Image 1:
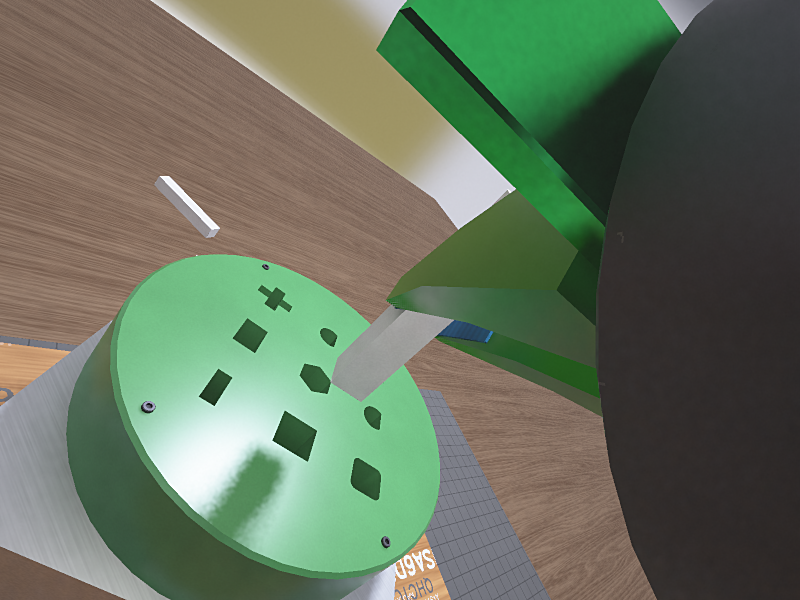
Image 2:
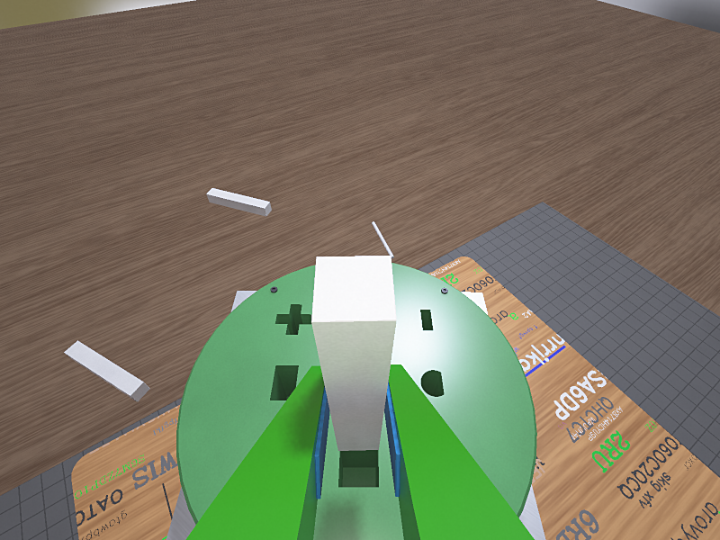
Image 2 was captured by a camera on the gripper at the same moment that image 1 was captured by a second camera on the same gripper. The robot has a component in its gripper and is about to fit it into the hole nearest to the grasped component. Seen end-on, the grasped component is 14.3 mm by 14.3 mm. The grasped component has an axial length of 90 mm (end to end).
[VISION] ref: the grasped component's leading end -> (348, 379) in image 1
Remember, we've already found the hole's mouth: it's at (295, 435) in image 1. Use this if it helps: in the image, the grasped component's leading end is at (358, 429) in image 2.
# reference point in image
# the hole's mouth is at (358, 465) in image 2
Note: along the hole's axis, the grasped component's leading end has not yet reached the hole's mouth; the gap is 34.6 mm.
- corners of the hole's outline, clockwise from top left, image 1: (284, 410), (317, 430), (307, 462), (272, 440)
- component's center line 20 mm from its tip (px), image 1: (381, 349)
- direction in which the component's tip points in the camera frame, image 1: [-0.65, 0.64, 0.40]
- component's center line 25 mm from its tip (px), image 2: (357, 406)
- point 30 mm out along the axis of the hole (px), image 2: (358, 443)
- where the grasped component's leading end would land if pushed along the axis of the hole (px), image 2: (358, 456)
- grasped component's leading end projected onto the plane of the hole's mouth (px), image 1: (297, 428)
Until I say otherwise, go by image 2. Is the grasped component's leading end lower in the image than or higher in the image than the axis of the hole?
higher
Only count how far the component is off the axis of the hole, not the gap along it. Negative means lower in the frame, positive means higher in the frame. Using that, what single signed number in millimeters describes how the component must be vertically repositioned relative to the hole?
-3.5 mm
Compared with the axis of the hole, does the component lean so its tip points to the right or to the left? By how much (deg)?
0°
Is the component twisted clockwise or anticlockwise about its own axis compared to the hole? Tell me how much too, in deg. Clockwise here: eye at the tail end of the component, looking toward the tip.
anticlockwise, 2°
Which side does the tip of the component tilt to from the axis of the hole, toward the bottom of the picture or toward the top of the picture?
up
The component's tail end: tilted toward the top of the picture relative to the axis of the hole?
no
